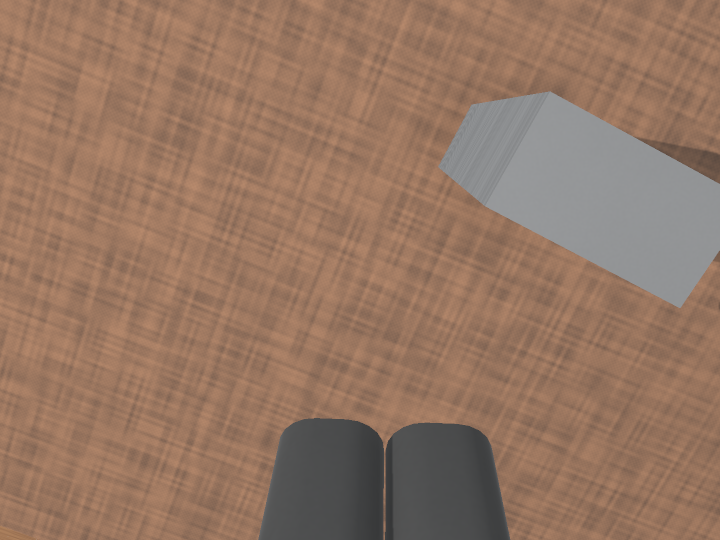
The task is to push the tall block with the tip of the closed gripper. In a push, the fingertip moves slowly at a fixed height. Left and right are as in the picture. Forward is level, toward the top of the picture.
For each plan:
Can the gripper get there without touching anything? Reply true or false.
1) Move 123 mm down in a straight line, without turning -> true
